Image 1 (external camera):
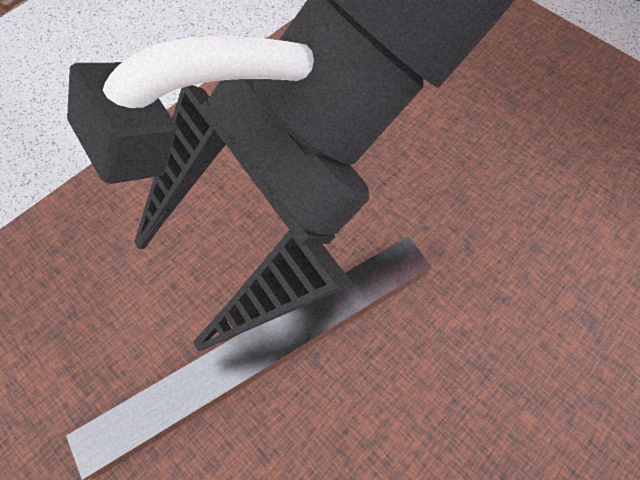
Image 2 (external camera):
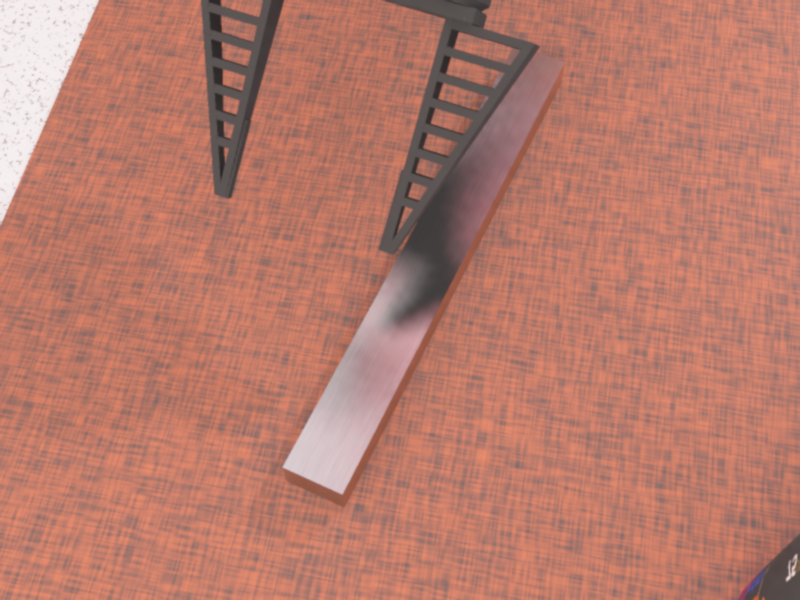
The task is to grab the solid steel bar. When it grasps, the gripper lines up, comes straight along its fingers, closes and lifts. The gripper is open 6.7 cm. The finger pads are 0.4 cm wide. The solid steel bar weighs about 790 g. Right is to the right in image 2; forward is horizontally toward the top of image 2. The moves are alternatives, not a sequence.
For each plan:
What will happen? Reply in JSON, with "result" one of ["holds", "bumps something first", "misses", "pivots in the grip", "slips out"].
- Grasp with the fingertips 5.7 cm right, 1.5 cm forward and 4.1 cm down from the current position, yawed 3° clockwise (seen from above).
{"result": "holds"}
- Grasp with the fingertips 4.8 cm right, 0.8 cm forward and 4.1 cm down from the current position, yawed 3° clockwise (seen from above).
{"result": "holds"}
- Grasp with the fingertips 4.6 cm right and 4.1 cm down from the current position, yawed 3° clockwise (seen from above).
{"result": "holds"}
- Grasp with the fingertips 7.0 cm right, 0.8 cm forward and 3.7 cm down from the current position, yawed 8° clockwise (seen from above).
{"result": "holds"}
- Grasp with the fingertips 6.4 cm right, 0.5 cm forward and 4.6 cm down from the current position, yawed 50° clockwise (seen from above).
{"result": "bumps something first"}
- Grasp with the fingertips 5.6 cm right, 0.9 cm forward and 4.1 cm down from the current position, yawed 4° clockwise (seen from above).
{"result": "holds"}
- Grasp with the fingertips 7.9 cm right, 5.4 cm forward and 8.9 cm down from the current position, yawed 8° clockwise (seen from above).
{"result": "bumps something first"}
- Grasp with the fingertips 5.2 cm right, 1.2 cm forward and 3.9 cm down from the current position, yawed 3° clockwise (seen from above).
{"result": "holds"}
